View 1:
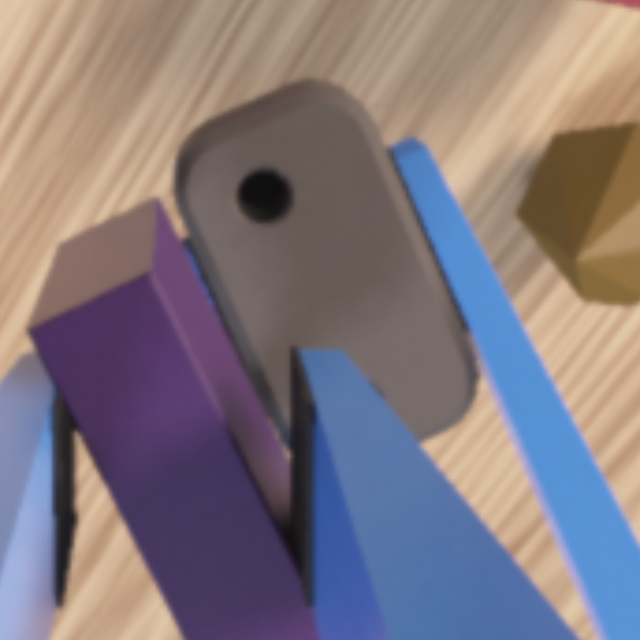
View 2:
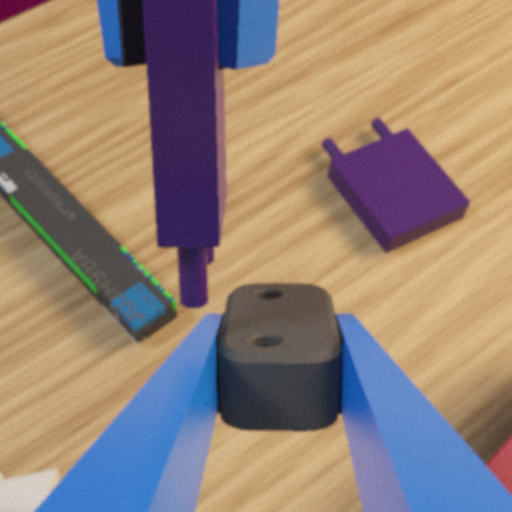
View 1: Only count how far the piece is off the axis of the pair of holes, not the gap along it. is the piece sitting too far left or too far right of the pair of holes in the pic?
too far left

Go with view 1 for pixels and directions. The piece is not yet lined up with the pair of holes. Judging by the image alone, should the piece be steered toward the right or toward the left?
Toward the right

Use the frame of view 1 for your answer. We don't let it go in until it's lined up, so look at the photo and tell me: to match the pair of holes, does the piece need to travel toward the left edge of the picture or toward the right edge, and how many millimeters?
Toward the right edge, 13.0 mm

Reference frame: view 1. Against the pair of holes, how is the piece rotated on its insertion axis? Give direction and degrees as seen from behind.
Anticlockwise 1.8°

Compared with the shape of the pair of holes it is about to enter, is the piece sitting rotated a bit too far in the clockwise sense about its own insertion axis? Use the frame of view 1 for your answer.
No

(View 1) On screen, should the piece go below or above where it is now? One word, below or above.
above

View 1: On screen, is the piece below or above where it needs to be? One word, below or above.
below

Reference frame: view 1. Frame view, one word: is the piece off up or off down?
down

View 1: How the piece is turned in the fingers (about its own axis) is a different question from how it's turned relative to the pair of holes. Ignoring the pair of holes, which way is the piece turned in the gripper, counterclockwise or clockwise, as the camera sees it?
It's turned counterclockwise in the gripper.
